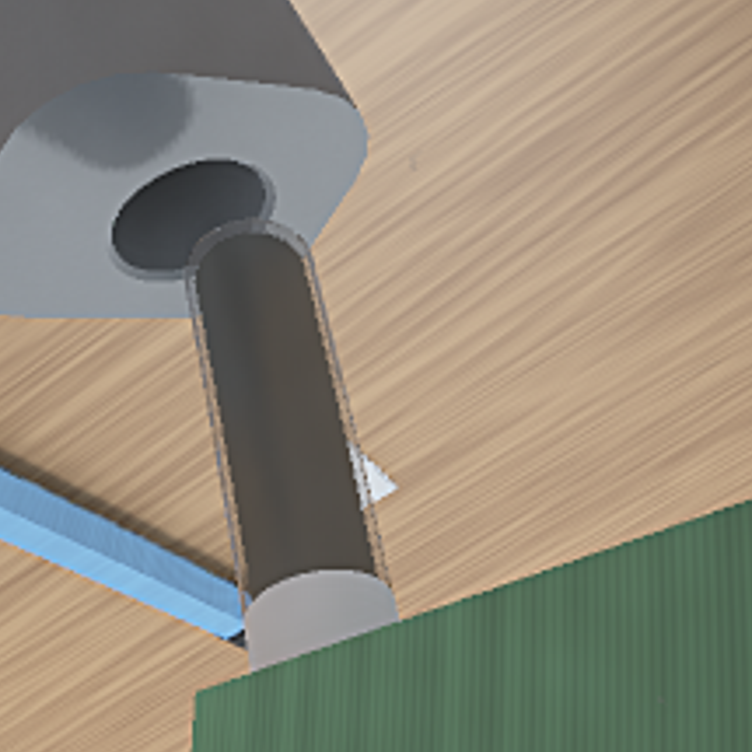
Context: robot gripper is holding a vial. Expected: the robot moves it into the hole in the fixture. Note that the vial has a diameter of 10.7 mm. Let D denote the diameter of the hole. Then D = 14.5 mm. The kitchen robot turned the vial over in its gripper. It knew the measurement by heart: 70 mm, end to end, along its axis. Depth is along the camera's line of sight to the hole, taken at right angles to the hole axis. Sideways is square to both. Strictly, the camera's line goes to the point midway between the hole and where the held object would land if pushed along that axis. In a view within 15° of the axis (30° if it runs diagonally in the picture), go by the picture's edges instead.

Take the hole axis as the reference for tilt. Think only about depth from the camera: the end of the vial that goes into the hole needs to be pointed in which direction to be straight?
Toward the camera
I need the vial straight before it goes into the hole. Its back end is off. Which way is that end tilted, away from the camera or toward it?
Toward the camera.
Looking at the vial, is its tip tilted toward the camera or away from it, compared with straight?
away
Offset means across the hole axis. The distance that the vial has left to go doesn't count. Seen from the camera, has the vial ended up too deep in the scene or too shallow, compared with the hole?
Too shallow
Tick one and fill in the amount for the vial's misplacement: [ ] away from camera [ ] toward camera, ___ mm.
Toward camera, 5.2 mm
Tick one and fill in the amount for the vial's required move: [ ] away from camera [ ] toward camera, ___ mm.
Away from camera, 5.2 mm
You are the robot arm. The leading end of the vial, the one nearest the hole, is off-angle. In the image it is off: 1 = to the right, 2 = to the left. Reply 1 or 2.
1
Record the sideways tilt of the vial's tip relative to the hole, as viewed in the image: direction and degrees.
Right, 10°
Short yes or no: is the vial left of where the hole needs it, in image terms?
No
